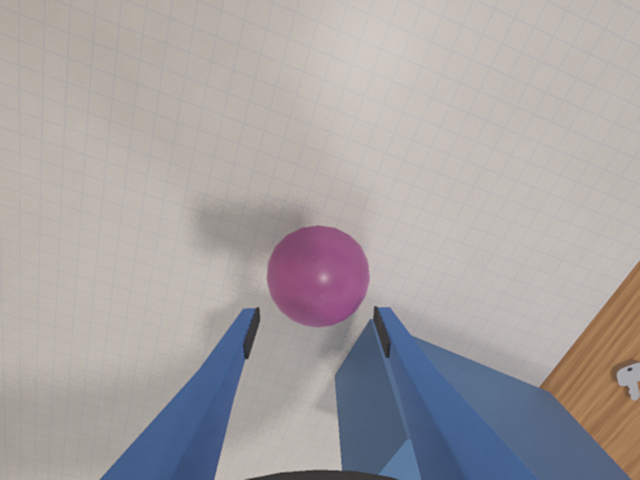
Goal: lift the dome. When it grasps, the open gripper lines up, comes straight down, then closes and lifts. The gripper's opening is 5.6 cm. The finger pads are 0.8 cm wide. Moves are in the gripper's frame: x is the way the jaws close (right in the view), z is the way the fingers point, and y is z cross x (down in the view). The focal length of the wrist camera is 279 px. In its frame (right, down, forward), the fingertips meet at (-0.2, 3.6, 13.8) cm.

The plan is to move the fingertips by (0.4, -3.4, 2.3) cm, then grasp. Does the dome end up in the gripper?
No
